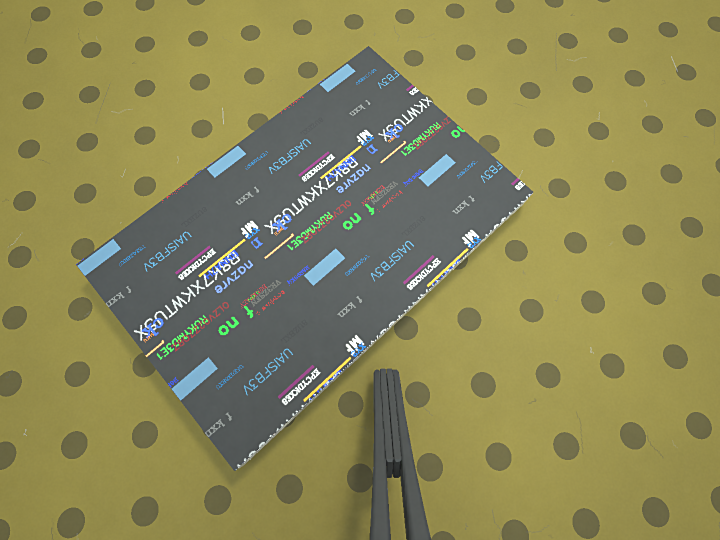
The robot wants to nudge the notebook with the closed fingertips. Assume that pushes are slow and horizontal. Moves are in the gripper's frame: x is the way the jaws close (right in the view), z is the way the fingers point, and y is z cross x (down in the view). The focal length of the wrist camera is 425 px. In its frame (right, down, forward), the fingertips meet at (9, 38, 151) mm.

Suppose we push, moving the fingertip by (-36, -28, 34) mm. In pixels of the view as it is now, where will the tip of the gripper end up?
(287, 259)

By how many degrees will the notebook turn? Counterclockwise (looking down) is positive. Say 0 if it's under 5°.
-18
